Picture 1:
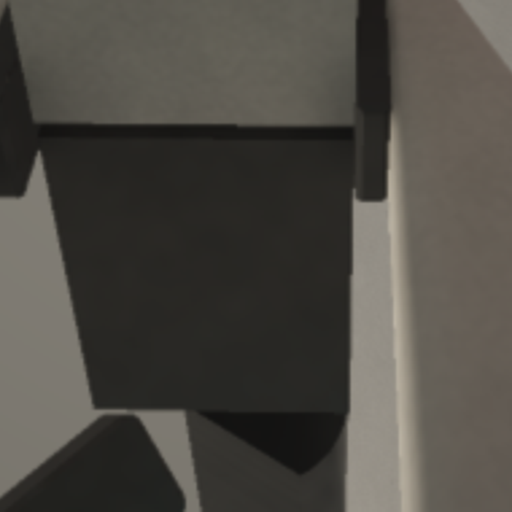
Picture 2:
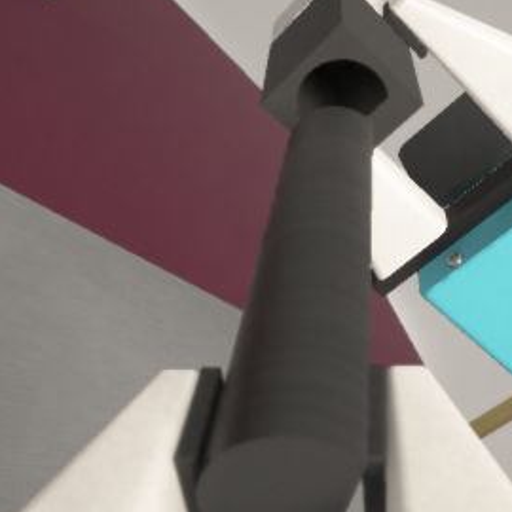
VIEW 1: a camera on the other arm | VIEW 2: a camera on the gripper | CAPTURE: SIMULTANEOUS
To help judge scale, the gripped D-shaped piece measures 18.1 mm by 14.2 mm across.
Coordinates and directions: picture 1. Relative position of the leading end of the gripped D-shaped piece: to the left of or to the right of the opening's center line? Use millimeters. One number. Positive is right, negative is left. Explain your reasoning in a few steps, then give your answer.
Leading end at [266, 396], opening at [233, 298]
Gap along the axis ≈ 15.9 mm
Pushed straight in, it lands at [260, 304]
Its miss has a component of 26.8 px right
Scale that way ≈ 9.9 px/mm
Offset = 26.8 / 9.9 = 2.7 mm
So: +2.7
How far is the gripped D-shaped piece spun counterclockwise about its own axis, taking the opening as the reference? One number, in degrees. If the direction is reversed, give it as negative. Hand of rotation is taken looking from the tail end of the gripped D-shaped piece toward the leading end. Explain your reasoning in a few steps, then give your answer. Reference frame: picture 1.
Across its leading end, its midline runs from [198, 356] to [338, 438]
Matched to the opening, that would run from [183, 395] to [348, 397]
So it's rolled about 29° counterclockwise
So: +29
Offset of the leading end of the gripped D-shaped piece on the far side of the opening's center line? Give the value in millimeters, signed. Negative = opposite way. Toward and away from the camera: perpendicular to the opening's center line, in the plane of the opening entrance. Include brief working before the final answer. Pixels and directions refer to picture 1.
Picture 1: leading end at [266, 396], opening at [233, 298]
Picture 2: leading end at [335, 152], opening at [342, 105]
Let g be the gap along the axis, d the offset away from picture 1's camera, and s the offset to the right in picture 1
s ≈ 2.7 mm
In picture 1 it looks 10.3 mm out along the axis: 0.59 g - 0.81 d + 0.02 s = 10.3
In picture 2 it looks -1.6 mm across the axis (right is positive): -0.57 d - 0.82 s = -1.6
Solving: g = 15.9 mm, d = -1.1 mm
So: -1.1
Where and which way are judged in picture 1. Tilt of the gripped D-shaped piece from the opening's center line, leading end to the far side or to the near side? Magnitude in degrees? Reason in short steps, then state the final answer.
Leading end at [266, 396]
20 mm back along its center line: [271, 479]
If it were straight, that would be at [271, 494]
The difference has a component of 14.9 px to the far side
At about 8.58 px/mm, that's 14.9 / 8.58 = 1.7 mm
Its tail end leans asin(1.7 / 20) = 5° that way, so its leading end points to the near side
So: 5° to the near side
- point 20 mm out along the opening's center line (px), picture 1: [242, 412]
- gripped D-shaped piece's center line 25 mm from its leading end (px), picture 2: [327, 217]
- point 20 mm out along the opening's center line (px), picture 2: [344, 151]
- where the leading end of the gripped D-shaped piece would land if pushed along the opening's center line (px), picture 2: [334, 116]
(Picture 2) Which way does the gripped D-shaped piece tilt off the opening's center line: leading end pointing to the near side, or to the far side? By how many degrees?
4° to the far side
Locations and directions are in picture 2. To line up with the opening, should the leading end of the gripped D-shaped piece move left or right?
right
